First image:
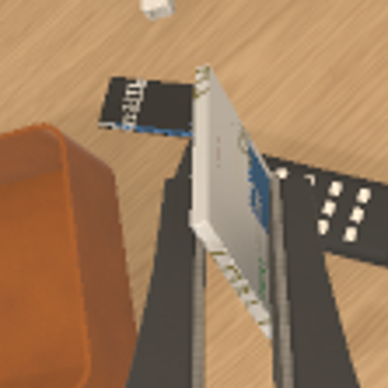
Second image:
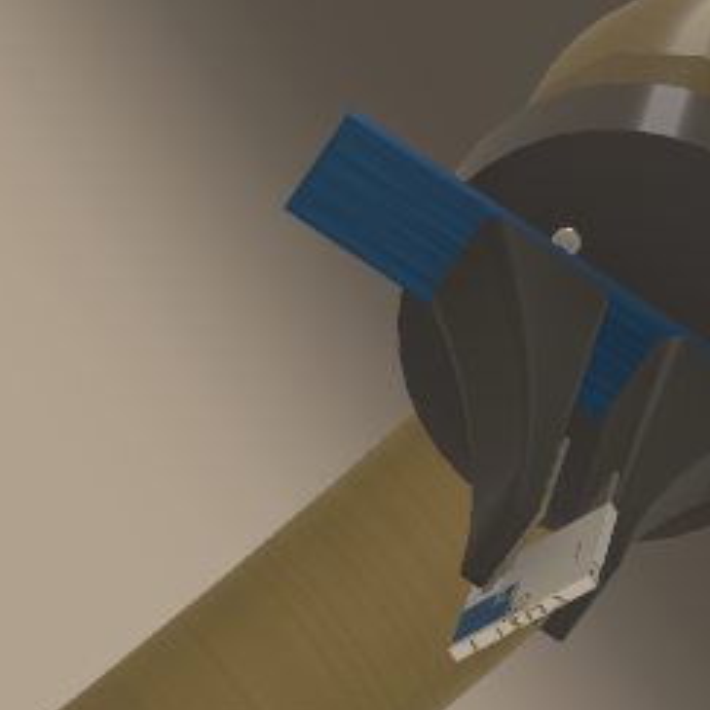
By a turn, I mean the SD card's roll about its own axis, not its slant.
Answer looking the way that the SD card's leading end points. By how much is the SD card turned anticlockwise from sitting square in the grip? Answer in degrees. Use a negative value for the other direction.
24
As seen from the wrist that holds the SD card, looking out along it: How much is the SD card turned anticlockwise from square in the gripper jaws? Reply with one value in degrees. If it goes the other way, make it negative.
24
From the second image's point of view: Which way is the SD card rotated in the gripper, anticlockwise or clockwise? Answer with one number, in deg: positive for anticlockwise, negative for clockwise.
-24
